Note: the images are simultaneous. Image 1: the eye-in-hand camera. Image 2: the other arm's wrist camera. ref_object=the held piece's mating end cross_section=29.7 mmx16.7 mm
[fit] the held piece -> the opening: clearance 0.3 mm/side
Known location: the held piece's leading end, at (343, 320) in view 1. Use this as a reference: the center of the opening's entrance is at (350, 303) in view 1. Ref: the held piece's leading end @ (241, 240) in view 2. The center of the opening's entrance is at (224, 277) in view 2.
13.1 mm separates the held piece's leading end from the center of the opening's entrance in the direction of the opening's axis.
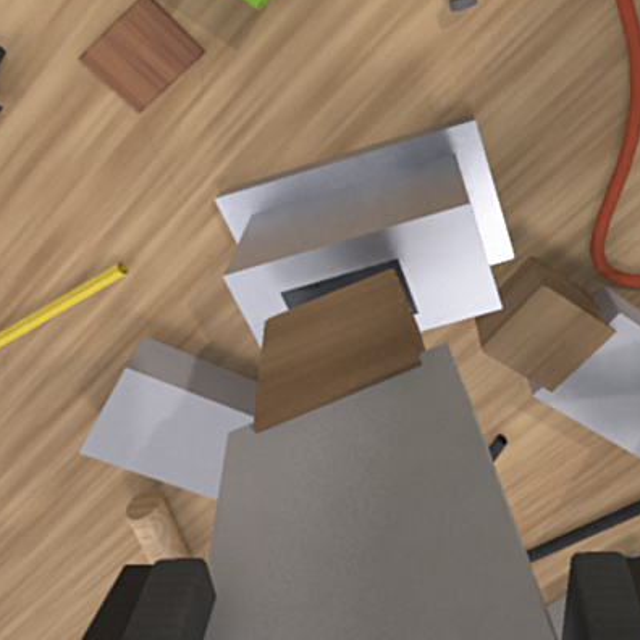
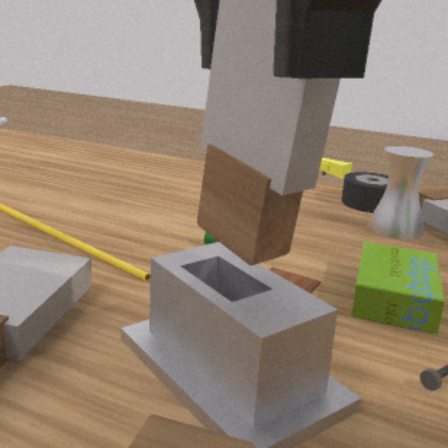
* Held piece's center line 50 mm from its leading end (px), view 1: (366, 538)
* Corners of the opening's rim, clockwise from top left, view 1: (279, 292), (398, 258), (419, 313), (305, 345)
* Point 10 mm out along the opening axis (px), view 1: (347, 330)
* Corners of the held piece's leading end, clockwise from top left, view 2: (198, 225), (233, 217), (286, 254), (250, 266)
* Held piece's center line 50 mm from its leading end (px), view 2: (266, 97)
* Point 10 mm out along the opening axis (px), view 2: (226, 250)
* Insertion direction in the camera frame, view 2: [-0.05, 0.95, 0.30]
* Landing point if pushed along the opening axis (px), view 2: (238, 275)
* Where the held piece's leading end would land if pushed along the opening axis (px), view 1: (347, 285)
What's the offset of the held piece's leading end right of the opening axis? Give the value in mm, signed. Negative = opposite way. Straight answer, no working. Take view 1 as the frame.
-1.2
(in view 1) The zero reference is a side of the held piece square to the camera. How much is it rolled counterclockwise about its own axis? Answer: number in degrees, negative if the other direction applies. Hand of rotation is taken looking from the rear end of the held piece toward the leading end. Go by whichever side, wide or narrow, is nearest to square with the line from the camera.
17
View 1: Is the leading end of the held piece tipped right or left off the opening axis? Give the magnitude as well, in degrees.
Left, 8°
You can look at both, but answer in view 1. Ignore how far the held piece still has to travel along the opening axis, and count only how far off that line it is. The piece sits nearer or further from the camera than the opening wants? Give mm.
Nearer, 5.2 mm.
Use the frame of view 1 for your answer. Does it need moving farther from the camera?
Yes.
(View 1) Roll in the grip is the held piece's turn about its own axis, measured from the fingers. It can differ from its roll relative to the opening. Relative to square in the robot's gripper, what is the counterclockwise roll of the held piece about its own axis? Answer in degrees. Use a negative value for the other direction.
17
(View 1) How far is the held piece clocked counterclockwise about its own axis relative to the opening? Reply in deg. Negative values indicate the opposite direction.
2
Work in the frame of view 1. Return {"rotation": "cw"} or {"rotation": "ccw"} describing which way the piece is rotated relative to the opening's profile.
{"rotation": "ccw"}
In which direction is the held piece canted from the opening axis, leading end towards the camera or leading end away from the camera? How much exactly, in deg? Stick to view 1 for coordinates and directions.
Away, 3°
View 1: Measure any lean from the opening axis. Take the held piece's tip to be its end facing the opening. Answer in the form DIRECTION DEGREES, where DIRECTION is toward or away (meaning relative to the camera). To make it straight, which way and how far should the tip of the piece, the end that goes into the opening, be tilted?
toward 3
